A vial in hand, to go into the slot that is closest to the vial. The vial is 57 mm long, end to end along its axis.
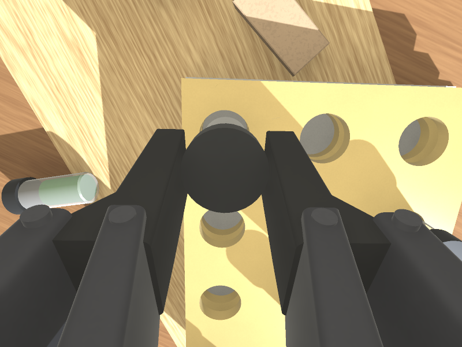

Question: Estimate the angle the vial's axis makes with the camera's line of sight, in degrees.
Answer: 10°
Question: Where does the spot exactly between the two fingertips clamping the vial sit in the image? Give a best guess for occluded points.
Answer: x=225, y=161
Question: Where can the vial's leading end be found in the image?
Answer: x=225, y=139
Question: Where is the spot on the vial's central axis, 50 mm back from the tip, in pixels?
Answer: x=225, y=165
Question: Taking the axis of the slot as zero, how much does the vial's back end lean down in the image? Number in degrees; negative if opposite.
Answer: 0
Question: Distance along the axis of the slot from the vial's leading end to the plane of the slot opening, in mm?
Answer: Unclear when looking along the axis: probably 0 to 9 mm. A look from the side would settle it.
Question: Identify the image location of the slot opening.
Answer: x=224, y=136
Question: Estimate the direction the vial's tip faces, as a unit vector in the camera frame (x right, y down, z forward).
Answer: [-0.02, -0.29, 0.96]
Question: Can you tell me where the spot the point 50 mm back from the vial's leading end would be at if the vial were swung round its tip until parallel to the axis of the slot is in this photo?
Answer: x=224, y=165
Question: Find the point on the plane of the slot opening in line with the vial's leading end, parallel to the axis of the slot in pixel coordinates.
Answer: x=225, y=138
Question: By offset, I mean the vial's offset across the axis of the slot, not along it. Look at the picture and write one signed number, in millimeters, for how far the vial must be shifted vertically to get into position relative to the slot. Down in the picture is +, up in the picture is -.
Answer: -1.1 mm
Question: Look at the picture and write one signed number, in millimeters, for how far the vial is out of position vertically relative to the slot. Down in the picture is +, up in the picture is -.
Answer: +1.1 mm
